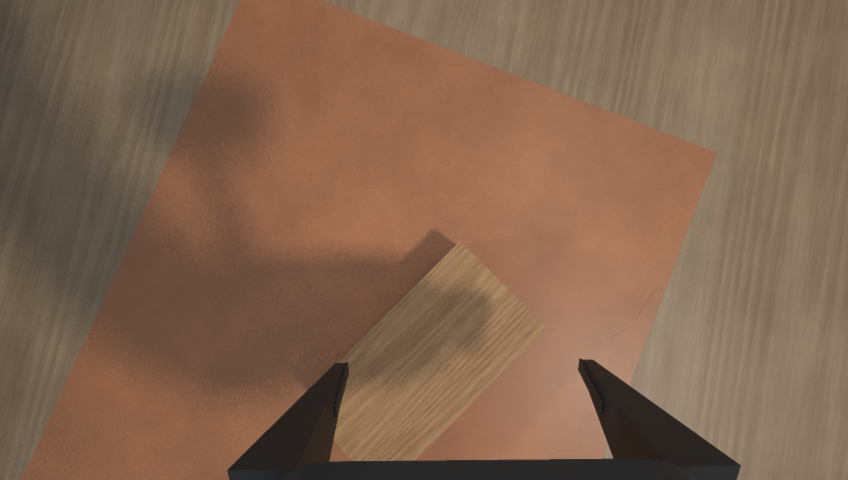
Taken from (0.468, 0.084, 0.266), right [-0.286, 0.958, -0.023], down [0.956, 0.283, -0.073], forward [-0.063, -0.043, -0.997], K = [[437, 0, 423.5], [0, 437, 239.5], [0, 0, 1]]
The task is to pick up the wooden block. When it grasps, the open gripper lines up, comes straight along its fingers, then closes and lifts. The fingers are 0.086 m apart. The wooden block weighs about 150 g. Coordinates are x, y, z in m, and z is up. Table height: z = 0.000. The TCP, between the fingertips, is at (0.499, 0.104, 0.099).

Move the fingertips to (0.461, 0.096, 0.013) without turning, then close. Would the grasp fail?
Yes.
